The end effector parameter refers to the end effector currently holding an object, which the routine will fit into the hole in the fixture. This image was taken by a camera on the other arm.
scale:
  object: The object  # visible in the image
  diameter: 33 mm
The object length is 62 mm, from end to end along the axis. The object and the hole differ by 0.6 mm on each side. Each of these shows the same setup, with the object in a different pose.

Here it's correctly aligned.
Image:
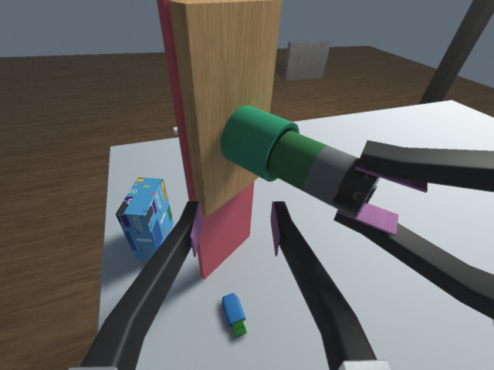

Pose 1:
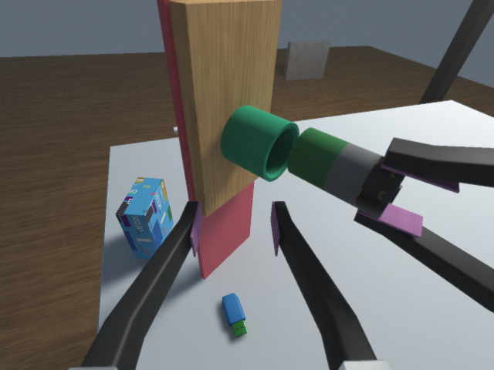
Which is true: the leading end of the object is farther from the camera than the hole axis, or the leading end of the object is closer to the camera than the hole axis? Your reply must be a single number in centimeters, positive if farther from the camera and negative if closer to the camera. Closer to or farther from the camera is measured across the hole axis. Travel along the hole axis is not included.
0.1

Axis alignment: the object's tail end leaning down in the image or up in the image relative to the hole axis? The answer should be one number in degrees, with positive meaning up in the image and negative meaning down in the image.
-1

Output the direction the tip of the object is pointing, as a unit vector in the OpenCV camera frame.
[-0.75, -0.47, 0.46]

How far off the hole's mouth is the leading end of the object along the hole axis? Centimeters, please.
1.1 cm

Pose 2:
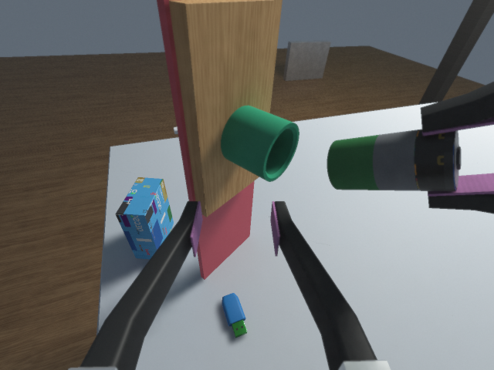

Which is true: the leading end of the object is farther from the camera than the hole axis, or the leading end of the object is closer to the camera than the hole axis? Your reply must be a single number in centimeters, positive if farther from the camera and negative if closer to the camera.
1.3

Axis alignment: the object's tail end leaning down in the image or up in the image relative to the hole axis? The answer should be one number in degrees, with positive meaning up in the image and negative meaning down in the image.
25

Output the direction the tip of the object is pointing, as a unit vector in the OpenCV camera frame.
[-0.72, -0.01, 0.69]

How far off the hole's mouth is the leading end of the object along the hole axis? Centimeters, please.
3.5 cm

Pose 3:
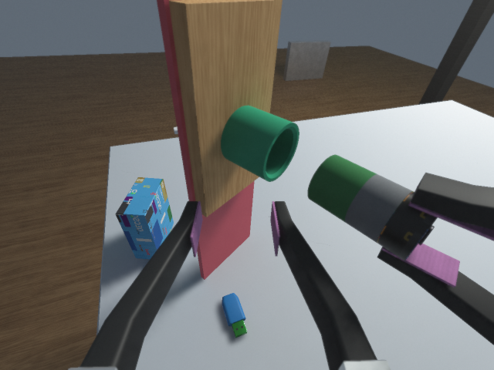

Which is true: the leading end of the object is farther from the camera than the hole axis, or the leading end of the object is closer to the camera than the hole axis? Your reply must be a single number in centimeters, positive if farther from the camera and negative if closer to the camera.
0.2

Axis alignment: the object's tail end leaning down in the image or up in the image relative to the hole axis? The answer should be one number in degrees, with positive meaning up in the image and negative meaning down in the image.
-4

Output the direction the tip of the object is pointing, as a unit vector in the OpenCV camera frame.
[-0.66, -0.49, 0.57]

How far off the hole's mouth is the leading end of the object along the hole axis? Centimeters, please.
3.3 cm

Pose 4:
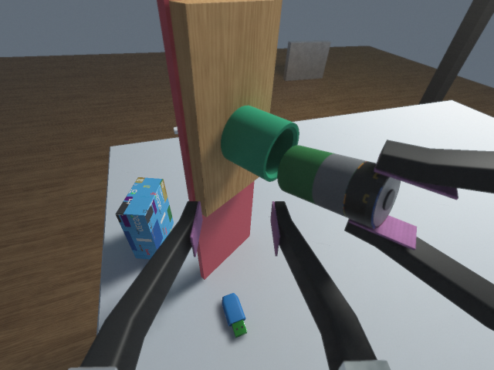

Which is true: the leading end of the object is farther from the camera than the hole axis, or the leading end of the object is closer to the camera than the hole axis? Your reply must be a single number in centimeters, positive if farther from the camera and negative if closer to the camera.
0.1

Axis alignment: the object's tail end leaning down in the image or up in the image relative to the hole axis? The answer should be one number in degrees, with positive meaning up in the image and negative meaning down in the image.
7

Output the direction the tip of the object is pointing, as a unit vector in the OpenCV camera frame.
[-0.67, -0.31, 0.67]

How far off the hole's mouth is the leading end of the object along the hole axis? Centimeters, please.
1.2 cm

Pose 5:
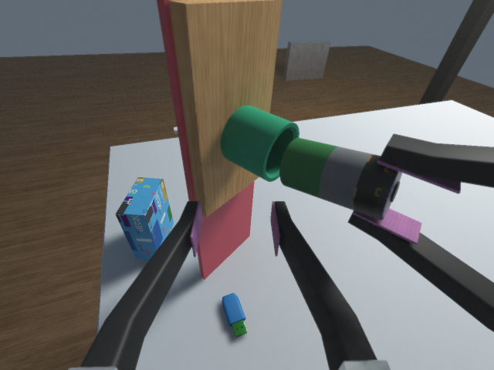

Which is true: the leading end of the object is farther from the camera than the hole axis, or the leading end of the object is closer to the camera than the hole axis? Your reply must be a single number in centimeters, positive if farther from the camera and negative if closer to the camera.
-0.3

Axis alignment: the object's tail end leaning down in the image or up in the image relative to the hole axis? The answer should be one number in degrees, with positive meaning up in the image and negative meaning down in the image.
8

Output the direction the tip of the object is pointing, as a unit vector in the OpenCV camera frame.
[-0.78, -0.31, 0.55]

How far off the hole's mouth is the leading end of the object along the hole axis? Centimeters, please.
1.1 cm

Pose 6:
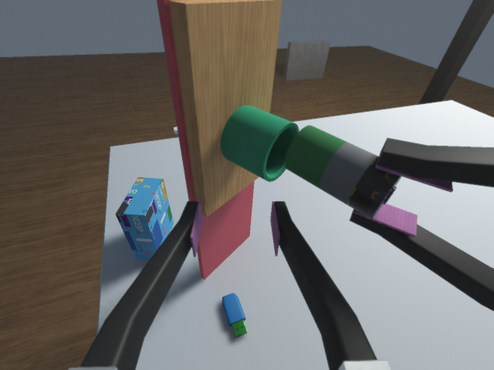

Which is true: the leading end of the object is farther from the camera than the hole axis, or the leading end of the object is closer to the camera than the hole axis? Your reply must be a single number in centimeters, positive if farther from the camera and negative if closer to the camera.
0.2

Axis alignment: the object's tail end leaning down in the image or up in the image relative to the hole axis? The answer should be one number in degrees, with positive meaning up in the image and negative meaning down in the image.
-4

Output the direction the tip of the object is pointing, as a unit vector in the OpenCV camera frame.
[-0.73, -0.51, 0.46]

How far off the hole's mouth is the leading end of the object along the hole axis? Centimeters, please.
0.9 cm

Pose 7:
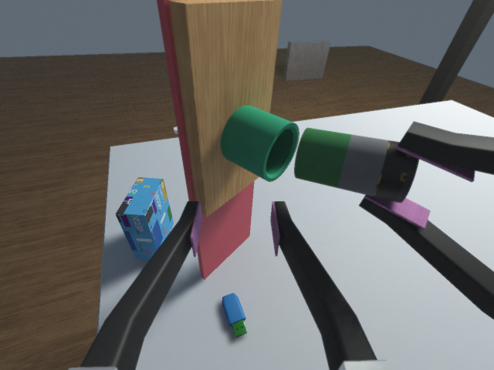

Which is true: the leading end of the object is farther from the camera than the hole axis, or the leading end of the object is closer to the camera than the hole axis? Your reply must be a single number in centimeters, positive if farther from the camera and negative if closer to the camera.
-0.4

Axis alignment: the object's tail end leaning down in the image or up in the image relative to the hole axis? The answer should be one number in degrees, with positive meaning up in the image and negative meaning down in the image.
13

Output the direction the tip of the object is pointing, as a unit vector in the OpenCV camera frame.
[-0.90, -0.25, 0.37]

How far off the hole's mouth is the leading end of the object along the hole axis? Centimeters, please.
1.4 cm
